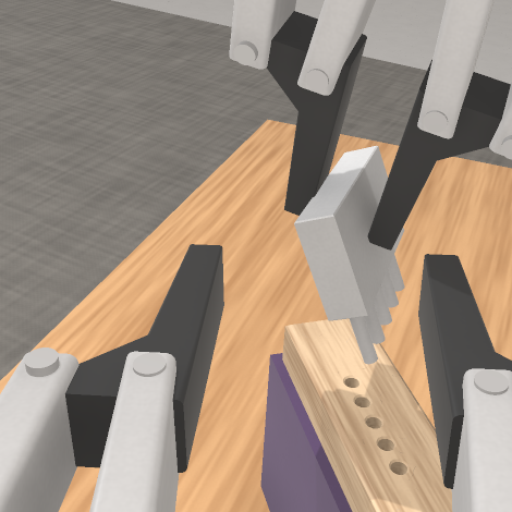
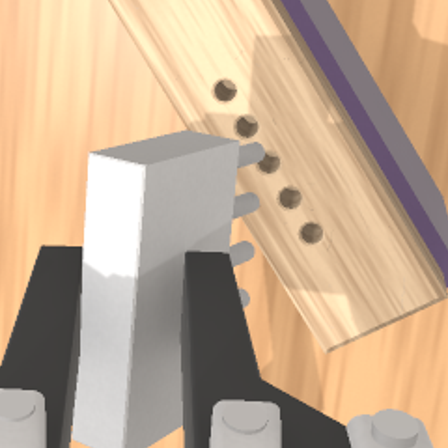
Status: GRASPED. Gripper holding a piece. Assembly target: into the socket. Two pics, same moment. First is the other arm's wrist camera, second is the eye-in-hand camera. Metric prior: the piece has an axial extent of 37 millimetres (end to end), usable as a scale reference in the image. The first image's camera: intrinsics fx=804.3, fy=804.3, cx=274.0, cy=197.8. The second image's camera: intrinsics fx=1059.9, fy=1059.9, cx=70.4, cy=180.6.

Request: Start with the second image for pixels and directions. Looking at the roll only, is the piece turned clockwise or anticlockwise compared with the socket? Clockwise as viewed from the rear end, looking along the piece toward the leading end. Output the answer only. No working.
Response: clockwise
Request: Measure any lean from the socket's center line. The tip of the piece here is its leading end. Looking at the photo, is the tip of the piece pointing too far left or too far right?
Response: It's pointing too far right.
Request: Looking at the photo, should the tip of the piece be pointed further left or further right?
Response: It should be pointed further left.
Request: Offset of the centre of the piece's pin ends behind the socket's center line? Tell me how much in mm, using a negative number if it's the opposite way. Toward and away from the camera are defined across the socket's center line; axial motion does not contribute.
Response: 4.9
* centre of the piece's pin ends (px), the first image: (385, 321)
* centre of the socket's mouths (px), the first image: (374, 421)
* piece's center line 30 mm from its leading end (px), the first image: (348, 209)
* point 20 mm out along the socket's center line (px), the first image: (383, 362)
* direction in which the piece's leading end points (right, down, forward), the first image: [0.32, 0.90, 0.30]
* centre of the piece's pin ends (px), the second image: (246, 250)
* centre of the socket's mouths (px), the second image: (268, 163)
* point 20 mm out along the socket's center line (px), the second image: (260, 192)
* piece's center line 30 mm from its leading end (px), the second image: (137, 297)
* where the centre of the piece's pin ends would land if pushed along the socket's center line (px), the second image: (264, 188)
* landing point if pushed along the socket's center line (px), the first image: (368, 433)
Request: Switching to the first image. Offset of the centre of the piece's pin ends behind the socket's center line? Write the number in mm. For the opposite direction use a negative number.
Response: -4.9
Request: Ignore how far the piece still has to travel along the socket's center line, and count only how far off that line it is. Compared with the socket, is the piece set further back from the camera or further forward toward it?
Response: Further forward
